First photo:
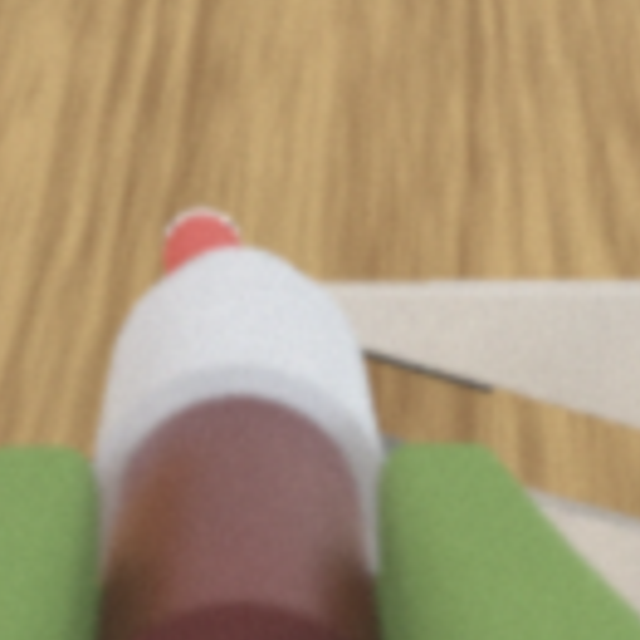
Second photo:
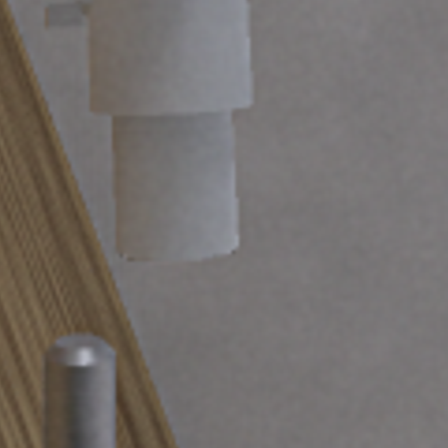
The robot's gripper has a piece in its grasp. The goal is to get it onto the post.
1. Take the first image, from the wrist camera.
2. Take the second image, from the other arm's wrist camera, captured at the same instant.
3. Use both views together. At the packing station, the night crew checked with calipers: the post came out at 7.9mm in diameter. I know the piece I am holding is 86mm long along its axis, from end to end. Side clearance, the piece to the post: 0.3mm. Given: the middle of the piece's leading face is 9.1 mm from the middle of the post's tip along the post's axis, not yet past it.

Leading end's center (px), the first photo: (236, 331)
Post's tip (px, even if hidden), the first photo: (233, 442)
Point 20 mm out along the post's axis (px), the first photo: (243, 504)
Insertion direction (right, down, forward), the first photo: [-0.09, -0.20, 0.98]
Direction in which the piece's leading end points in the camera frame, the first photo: [-0.05, -0.24, 0.97]
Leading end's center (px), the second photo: (177, 249)
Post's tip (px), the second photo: (79, 341)
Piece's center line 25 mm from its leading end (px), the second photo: (167, 29)
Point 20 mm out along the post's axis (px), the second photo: (80, 157)
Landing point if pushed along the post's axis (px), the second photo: (177, 331)
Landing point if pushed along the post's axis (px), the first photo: (232, 310)

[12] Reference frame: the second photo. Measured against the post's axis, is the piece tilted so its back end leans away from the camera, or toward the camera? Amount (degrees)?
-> Away, 1.6 degrees

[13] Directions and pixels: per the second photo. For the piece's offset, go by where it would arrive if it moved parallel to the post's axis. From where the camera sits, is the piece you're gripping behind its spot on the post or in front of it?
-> Behind

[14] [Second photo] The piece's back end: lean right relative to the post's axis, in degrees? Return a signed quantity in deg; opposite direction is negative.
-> -2.5

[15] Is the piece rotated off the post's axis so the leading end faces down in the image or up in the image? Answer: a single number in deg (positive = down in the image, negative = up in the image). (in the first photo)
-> -2.0

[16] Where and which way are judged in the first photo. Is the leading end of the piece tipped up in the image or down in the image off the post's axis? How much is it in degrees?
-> Up, 2.0 degrees
